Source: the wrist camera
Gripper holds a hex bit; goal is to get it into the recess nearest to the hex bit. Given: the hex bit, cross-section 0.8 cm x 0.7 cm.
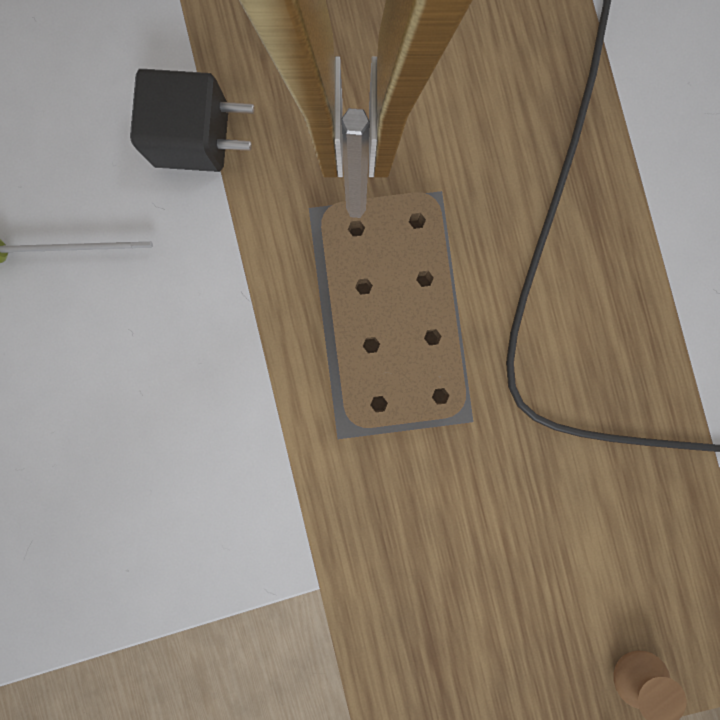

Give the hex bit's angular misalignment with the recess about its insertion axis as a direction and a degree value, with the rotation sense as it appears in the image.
clockwise 12 deg
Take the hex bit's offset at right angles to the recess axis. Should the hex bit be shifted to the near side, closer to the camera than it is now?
No
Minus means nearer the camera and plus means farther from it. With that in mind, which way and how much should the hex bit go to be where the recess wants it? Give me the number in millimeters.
+2.0 mm
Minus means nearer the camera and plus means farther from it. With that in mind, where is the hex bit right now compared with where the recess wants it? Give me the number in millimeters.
-2.0 mm
